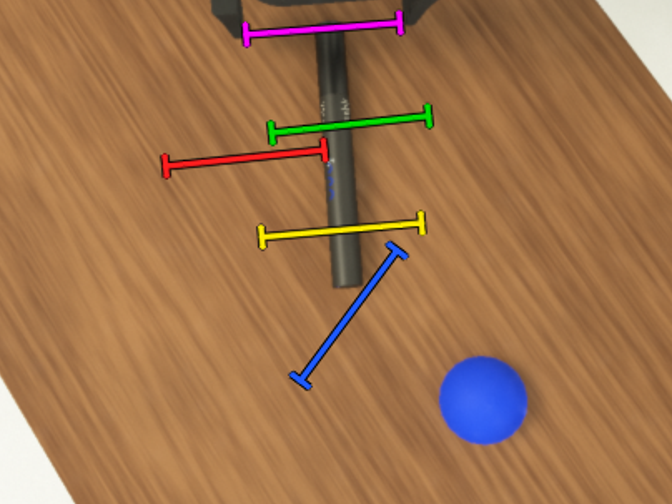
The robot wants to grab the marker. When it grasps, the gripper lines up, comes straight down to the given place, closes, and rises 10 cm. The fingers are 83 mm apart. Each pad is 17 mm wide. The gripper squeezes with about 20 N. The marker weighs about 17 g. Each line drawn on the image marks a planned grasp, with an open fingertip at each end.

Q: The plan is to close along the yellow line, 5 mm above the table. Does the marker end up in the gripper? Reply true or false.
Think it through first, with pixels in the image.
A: Open fingertips: (261, 237) and (421, 223)
Way in: clear.
The fingers overlap it by 11 mm from their tips.
Width at the pads: 15 mm
Once gripped, the pads press on it head-on.
Weight: about 17 g
Center of mass: (338, 152), 41 mm horizontally from the middle of where it's gripped
The pads can hold that.
Answer: true
